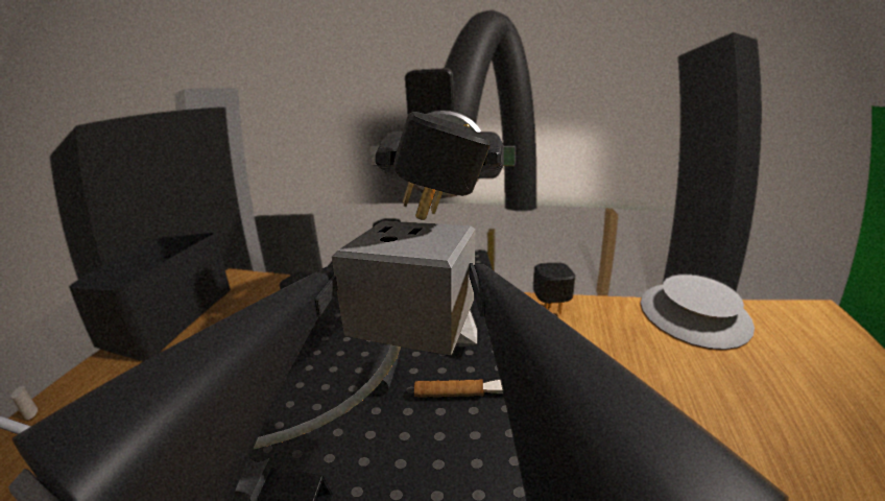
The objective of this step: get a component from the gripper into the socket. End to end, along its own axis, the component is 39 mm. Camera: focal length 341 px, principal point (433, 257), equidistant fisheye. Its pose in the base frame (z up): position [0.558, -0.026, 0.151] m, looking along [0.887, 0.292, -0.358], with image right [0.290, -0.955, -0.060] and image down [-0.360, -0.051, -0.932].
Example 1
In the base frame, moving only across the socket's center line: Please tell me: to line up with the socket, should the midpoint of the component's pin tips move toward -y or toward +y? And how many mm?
+y, 3.9 mm
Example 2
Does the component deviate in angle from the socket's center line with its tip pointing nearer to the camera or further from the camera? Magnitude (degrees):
further, 8.0°
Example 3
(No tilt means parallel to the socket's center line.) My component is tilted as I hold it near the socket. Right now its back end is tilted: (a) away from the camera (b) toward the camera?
b
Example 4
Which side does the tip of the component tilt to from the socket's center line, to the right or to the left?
left
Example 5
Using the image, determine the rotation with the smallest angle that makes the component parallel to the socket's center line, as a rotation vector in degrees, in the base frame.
[-20, 0, 0]
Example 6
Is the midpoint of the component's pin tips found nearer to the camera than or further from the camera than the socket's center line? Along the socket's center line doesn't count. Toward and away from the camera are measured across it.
further
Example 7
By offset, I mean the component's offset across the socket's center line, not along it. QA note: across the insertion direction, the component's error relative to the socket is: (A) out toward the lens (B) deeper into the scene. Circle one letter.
B
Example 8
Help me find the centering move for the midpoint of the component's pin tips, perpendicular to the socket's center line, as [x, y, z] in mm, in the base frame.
[-17.9, 3.9, 0.0]
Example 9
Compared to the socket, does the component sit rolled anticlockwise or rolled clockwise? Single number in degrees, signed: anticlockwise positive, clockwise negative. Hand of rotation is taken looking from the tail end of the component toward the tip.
23.9
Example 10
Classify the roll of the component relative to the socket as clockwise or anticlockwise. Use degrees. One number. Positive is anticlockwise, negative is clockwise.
23.9
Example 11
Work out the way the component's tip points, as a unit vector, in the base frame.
[0.01, 0.38, -0.92]
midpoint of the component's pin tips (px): (419, 212)
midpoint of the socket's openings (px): (394, 234)
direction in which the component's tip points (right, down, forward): [-0.31, 0.84, 0.45]
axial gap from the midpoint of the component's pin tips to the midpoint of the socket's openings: 4.0 mm
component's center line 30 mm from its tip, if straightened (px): (416, 141)
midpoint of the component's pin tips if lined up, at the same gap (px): (394, 223)
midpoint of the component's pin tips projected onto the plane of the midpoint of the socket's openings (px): (419, 221)
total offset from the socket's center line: 18.3 mm
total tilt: 20.2°
